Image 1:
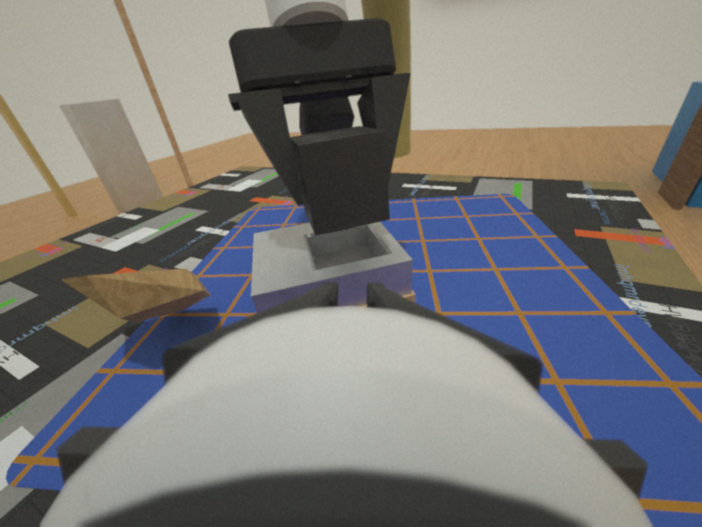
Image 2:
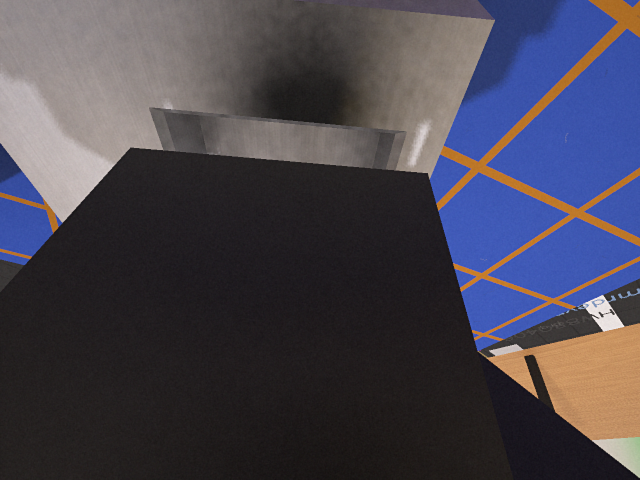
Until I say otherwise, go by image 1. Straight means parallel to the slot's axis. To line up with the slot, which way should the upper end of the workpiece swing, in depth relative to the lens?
Toward the lens
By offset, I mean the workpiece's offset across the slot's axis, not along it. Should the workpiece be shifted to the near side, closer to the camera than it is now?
Yes
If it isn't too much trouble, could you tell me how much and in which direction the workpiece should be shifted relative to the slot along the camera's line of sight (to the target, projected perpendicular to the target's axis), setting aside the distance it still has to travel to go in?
6.0 mm toward the camera
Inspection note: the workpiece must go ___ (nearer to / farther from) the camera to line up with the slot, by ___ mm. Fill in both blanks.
Nearer to, 6.0 mm
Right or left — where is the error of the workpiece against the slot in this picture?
Right
